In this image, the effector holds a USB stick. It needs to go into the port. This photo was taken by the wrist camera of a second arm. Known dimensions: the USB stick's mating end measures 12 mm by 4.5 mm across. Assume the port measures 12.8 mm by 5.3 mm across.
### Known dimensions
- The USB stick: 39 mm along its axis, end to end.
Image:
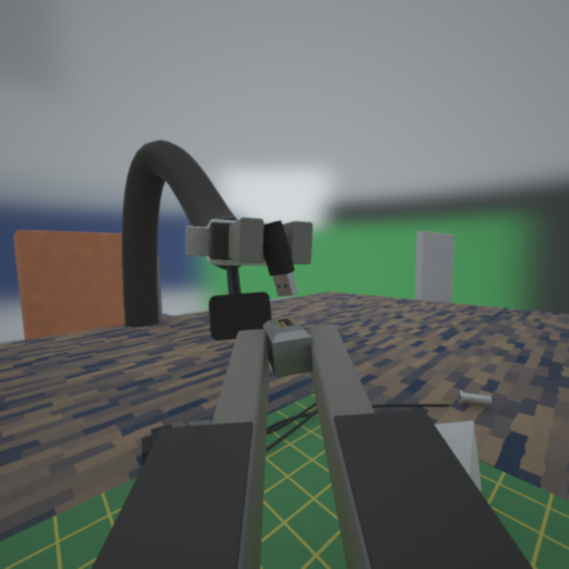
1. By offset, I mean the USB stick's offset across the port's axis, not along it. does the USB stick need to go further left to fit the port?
yes
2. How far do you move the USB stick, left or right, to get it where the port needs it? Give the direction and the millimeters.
2.4 mm left
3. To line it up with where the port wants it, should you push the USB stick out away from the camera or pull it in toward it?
Pull in
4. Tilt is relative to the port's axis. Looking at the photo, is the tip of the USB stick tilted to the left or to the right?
To the right.
